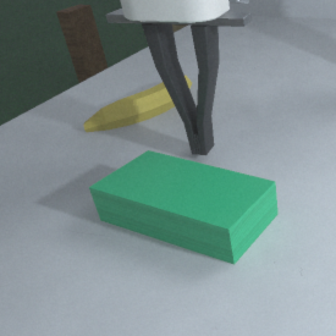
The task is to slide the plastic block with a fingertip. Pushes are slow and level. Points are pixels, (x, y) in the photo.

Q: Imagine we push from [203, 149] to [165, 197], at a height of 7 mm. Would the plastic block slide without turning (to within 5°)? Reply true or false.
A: false

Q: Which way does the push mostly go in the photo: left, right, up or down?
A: down
